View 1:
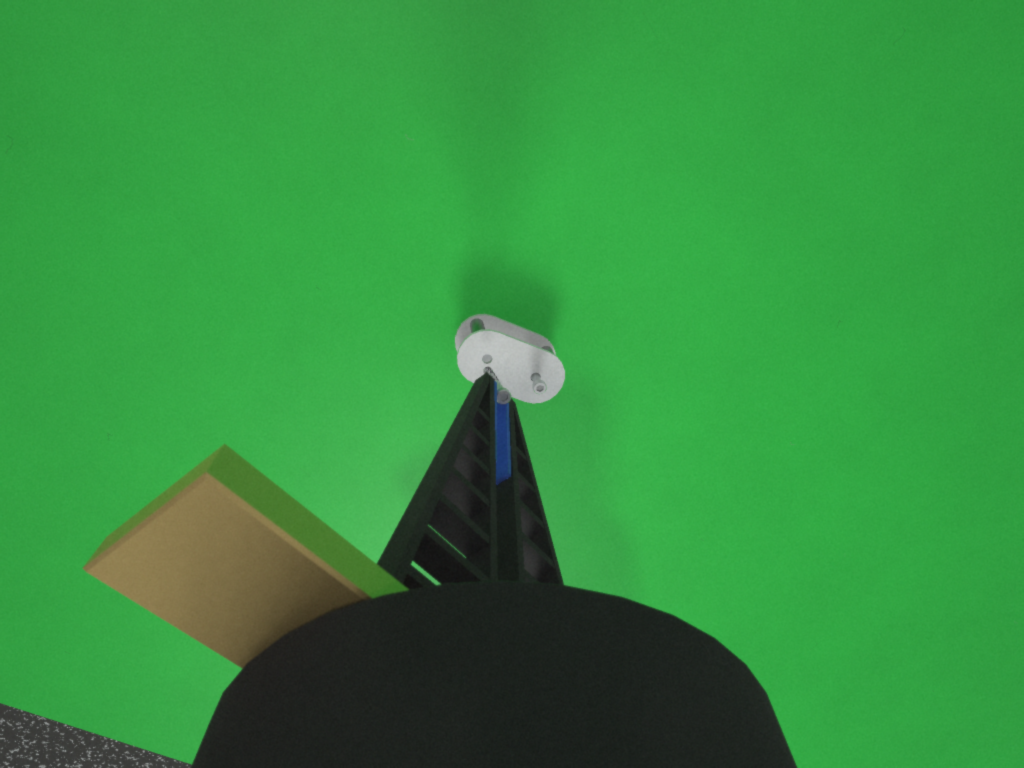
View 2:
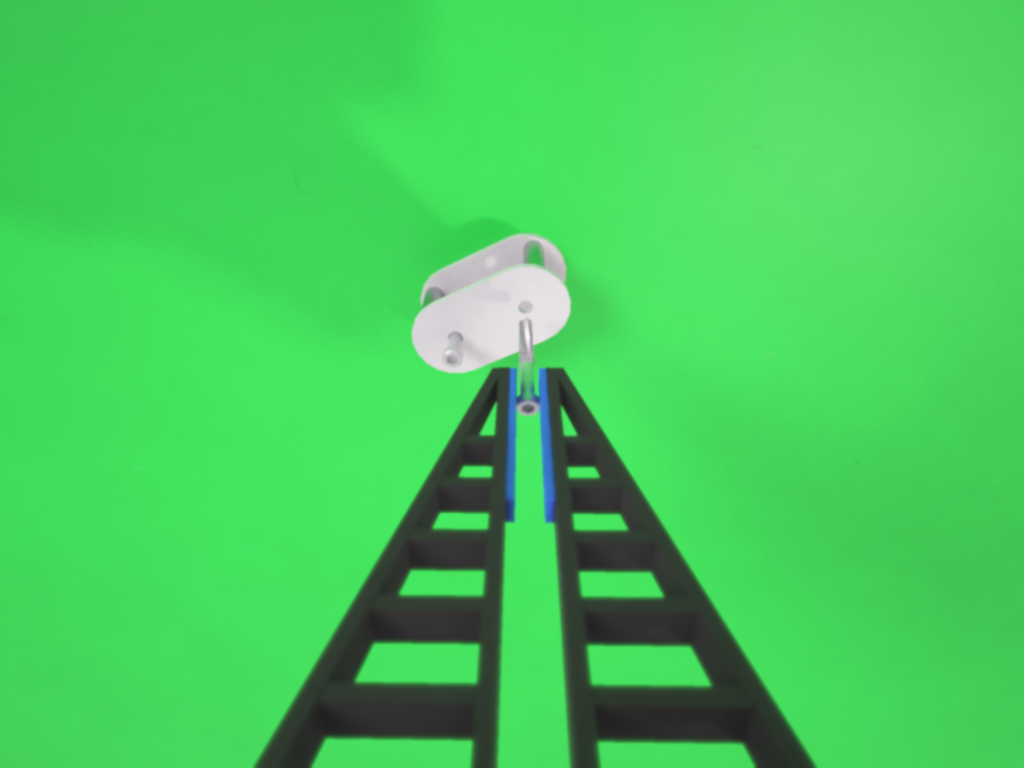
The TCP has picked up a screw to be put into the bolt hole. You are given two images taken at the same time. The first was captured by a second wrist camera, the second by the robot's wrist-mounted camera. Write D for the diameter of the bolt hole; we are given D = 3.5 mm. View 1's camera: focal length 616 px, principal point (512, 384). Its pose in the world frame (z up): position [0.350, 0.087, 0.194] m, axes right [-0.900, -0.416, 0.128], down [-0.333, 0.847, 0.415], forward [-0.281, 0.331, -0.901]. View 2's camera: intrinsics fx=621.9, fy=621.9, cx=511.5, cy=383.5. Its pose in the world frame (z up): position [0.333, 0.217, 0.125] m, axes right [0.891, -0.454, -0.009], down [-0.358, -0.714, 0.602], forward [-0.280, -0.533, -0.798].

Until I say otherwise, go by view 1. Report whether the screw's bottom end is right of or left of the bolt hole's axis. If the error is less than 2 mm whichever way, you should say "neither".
neither

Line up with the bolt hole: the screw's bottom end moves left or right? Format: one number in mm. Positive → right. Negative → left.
0.8

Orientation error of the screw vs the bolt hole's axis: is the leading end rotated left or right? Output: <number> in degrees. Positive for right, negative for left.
-6

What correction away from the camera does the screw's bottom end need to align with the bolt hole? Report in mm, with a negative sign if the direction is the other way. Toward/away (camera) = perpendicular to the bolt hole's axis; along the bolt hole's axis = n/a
-0.5

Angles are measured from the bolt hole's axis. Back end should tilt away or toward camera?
away

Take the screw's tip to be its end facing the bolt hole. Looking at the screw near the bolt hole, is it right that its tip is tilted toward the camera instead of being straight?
No
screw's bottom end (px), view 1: (487, 370)
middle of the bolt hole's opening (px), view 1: (487, 359)
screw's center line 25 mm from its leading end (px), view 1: (503, 396)
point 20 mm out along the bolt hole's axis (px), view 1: (493, 383)
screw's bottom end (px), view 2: (525, 322)
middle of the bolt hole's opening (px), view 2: (525, 307)
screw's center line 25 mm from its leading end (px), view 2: (528, 406)
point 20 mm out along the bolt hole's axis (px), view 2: (526, 356)
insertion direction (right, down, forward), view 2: [0.01, -0.60, 0.80]
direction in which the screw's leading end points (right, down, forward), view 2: [0.00, -0.70, 0.71]
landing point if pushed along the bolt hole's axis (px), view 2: (525, 303)
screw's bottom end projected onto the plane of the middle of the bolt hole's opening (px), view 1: (485, 360)
